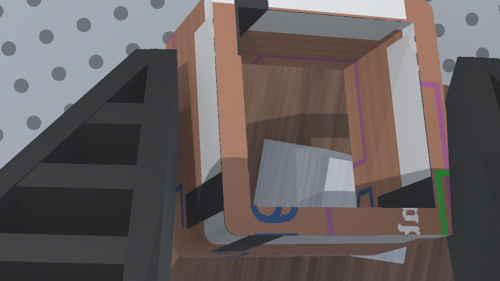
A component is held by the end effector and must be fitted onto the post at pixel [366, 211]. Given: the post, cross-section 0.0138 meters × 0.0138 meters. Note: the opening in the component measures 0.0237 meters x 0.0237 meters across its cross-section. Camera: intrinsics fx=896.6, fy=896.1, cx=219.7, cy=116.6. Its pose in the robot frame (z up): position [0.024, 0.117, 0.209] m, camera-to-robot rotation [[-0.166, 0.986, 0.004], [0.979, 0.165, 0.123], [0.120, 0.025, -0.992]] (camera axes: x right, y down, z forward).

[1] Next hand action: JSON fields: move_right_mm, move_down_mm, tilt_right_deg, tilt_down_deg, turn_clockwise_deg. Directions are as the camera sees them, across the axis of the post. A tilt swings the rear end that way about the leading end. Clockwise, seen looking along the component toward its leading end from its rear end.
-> {"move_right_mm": 15.3, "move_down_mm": 10.0, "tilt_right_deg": -13, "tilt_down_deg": 17, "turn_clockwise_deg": 9}

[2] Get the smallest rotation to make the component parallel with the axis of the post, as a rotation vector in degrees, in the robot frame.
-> [10, 19, 0]

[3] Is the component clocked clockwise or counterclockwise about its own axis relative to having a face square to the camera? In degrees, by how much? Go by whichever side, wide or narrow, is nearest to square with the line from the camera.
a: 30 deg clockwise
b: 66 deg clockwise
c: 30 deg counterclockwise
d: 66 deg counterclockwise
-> a

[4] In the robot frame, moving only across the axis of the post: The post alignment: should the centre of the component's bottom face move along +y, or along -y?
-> +y

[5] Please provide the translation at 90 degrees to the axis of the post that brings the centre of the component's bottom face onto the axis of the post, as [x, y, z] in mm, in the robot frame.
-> [7.3, 16.8, 0.0]

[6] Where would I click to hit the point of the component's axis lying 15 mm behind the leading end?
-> (322, 117)

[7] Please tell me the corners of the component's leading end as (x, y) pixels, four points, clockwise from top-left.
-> (164, 36), (360, 51), (381, 255), (174, 258)

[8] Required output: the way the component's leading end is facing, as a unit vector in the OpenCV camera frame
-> [-0.34, 0.27, 0.90]

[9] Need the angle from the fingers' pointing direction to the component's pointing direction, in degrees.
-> 66 deg

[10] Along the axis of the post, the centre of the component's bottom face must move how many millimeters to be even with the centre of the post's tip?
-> 8 mm

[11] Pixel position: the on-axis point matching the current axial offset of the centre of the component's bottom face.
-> (382, 218)

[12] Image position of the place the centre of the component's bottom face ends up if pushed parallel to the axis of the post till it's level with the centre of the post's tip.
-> (264, 144)

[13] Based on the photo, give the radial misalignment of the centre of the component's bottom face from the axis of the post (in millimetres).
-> 18 mm
